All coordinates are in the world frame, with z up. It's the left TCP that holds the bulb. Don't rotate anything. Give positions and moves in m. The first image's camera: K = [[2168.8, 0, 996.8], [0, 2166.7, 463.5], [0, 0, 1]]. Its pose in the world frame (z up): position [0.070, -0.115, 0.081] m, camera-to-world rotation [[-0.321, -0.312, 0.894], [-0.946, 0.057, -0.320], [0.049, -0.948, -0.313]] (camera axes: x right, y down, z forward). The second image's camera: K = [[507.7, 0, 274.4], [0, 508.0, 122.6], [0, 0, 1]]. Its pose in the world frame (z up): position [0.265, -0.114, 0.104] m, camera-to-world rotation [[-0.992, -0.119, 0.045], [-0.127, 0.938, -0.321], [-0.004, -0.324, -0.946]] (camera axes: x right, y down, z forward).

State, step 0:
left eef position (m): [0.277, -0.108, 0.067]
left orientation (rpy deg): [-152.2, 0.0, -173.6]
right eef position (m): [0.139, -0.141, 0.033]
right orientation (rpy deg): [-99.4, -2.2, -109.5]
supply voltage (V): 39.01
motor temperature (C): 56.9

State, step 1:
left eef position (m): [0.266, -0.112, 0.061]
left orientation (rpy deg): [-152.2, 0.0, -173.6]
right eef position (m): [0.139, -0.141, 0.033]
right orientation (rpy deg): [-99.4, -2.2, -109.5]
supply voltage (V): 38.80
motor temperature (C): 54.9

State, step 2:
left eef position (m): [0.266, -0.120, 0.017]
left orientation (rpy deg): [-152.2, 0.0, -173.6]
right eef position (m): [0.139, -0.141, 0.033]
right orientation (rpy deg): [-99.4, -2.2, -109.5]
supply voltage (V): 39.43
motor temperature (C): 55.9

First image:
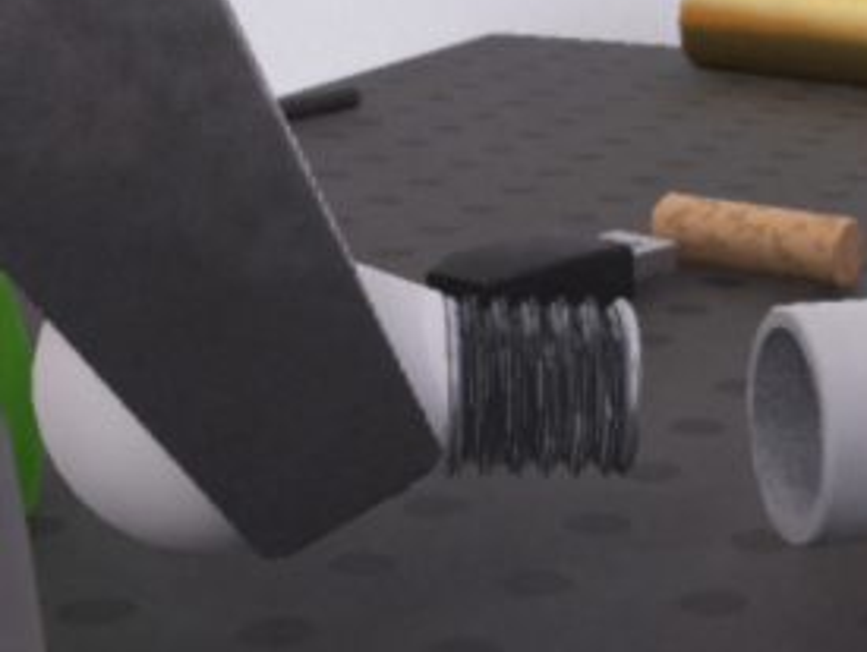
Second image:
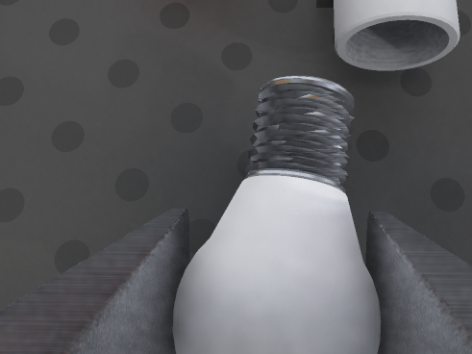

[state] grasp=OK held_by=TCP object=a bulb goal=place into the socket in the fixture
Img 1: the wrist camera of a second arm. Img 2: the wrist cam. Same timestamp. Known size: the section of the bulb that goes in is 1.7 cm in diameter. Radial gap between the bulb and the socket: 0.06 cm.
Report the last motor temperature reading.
55.9 C
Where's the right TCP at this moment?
[0.139, -0.141, 0.033]
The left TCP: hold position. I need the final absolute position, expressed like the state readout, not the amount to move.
[0.266, -0.120, 0.017]
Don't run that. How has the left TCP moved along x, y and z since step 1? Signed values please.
[0.000, -0.008, -0.044]
